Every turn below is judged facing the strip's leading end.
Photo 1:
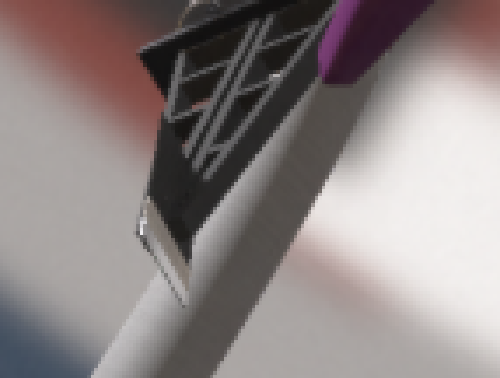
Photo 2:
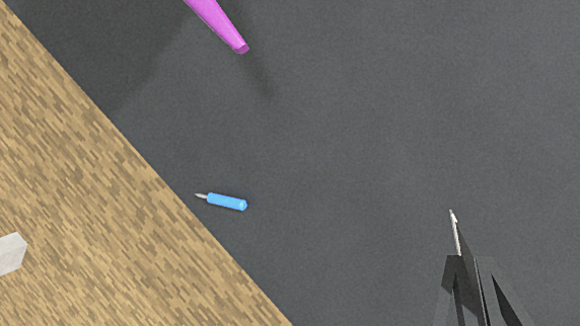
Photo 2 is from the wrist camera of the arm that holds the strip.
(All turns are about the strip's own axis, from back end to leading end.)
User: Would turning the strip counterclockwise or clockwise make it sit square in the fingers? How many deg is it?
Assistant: 15° counterclockwise

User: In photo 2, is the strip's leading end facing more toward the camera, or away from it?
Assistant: Away
